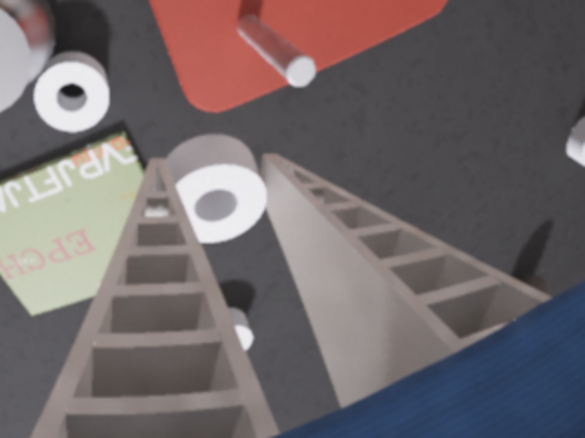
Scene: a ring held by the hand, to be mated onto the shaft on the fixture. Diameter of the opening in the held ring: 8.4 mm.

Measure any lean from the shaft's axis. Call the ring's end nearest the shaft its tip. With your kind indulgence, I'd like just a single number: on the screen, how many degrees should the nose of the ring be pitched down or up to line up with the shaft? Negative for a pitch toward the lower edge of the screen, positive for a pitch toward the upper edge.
-8°
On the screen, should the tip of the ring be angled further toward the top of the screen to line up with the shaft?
No
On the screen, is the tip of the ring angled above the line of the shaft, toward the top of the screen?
Yes
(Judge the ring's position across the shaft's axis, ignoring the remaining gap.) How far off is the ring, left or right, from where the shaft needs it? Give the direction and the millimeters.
19 mm left
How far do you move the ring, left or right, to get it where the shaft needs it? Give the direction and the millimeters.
19 mm right
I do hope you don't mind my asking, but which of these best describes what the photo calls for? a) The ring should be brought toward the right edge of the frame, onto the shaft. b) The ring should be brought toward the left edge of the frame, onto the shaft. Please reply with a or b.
a
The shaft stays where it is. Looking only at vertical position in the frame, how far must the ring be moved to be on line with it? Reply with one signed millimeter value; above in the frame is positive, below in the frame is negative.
+19 mm
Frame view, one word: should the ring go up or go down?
up
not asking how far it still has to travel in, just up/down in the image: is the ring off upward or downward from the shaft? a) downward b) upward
a
